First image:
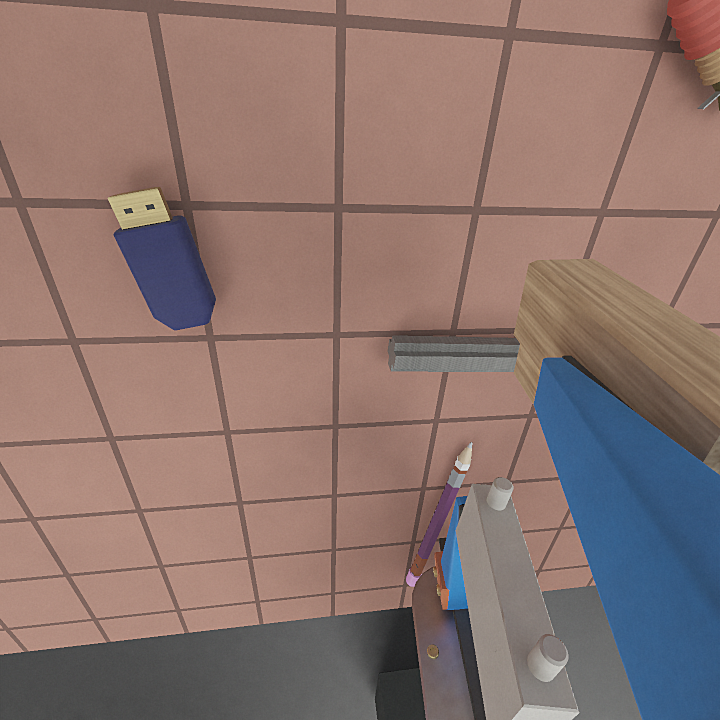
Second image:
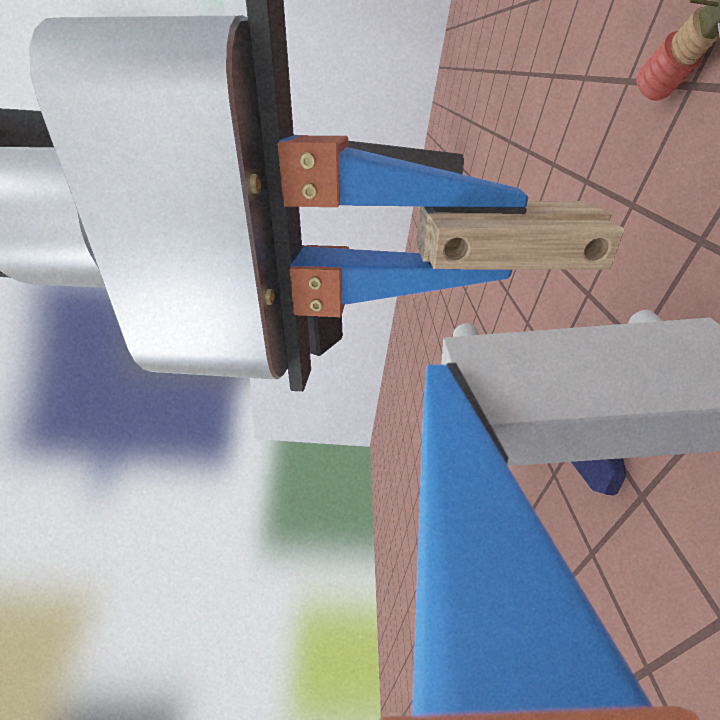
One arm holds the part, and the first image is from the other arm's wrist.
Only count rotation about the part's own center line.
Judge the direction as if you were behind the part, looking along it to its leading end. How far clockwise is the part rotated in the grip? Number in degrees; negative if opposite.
-4
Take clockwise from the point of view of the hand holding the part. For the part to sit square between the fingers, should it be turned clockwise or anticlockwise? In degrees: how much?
Clockwise, 4 degrees
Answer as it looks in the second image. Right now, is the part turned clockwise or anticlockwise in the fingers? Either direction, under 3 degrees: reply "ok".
Anticlockwise
